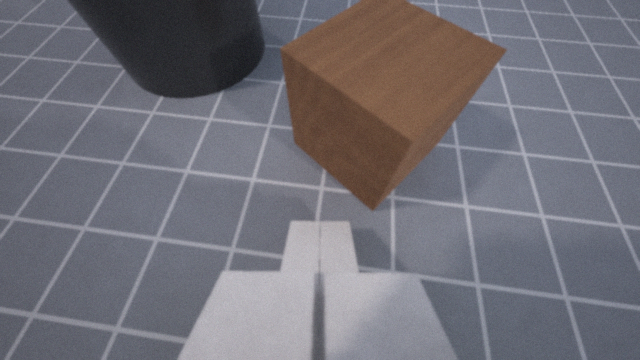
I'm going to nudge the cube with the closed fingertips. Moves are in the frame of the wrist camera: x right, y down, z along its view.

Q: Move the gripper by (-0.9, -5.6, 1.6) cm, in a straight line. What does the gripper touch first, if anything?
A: The cube

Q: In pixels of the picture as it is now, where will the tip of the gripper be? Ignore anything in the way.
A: (297, 91)

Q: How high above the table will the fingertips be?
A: 1.8 cm
